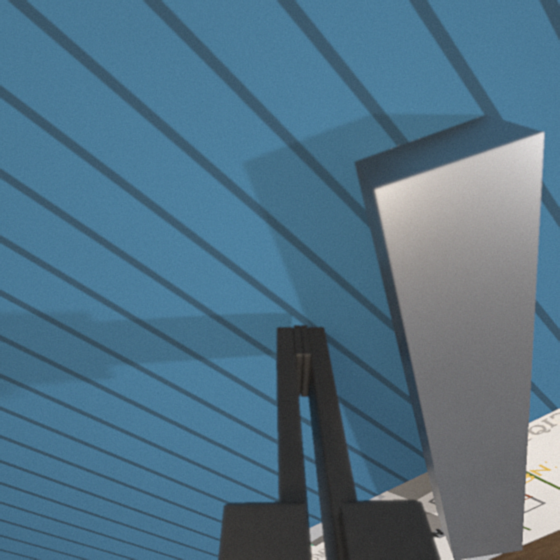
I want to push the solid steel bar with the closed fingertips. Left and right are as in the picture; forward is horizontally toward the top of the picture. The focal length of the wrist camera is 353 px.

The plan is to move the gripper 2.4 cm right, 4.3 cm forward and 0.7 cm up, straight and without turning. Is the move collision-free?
No

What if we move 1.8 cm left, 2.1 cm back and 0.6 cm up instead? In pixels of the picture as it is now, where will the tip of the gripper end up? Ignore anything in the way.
(250, 397)

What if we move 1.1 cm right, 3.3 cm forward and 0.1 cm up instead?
(339, 268)
